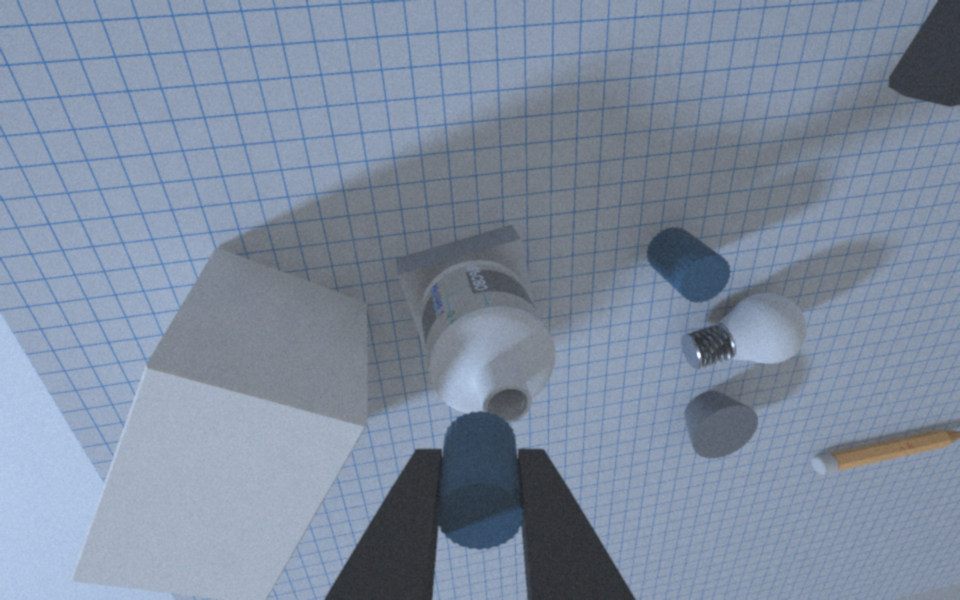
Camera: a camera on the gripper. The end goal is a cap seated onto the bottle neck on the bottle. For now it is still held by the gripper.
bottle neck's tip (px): (507, 405)
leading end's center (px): (479, 441)
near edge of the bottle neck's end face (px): (502, 386)
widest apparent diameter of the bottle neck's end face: 51 px
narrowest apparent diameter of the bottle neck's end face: 37 px
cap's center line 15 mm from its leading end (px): (479, 478)
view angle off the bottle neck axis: 44°
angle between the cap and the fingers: 0°
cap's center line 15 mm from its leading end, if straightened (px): (490, 482)
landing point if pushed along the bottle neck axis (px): (475, 422)
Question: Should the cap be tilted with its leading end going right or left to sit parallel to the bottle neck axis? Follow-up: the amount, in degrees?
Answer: left, 9°
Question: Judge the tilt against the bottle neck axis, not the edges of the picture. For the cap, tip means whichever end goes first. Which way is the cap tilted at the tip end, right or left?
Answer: Right
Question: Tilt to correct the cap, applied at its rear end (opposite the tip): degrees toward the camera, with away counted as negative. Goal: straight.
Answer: -10°
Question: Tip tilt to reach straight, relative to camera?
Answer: 10° toward the camera.
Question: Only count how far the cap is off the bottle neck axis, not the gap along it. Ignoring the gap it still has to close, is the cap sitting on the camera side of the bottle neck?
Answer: No
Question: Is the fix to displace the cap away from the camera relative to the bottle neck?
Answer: No
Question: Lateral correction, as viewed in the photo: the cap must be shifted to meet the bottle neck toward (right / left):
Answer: Right
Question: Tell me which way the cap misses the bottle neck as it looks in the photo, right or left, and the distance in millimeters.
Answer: Left, 10.8 millimeters
